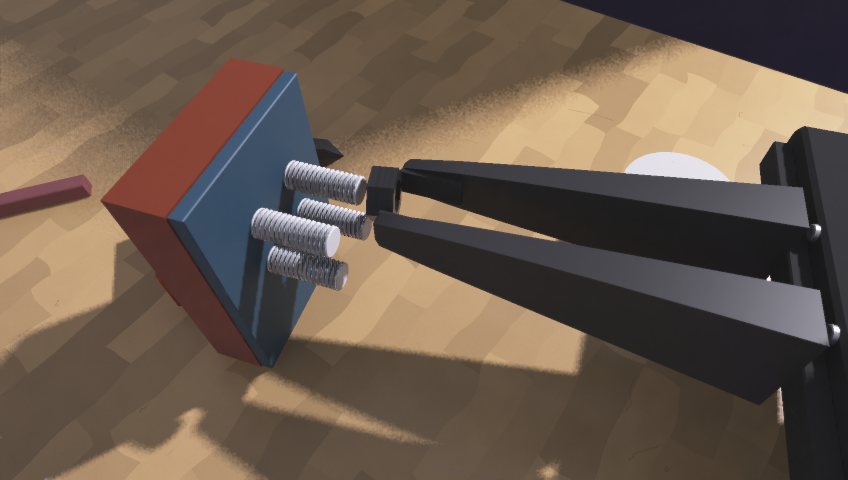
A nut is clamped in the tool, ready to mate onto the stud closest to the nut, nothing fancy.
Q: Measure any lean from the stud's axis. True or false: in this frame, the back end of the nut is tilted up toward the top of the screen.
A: True
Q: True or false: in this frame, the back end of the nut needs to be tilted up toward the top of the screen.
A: False
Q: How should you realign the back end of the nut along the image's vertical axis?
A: Tilt it down
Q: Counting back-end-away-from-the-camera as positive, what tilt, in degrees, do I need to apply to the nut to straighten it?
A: -7.2 degrees
